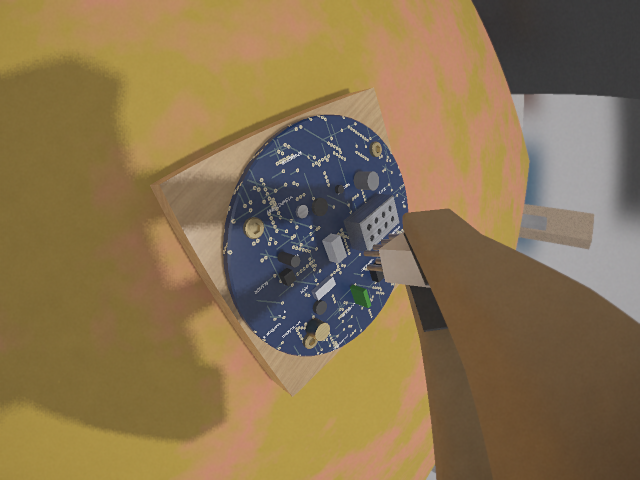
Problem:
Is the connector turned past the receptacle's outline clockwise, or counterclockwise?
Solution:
clockwise
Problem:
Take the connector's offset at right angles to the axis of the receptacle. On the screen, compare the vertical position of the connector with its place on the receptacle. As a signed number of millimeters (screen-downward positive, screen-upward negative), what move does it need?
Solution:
-10.6 mm
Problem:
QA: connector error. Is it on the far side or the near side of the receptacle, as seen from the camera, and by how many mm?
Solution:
Near side, 13.9 mm
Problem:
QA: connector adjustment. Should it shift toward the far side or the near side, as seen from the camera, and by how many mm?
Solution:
Far side, 13.9 mm
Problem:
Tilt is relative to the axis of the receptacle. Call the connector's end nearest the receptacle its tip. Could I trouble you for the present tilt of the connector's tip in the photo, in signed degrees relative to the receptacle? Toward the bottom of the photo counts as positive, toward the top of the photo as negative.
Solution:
+8°
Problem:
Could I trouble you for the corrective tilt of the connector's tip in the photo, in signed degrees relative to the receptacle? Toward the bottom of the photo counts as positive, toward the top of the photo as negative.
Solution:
-8°
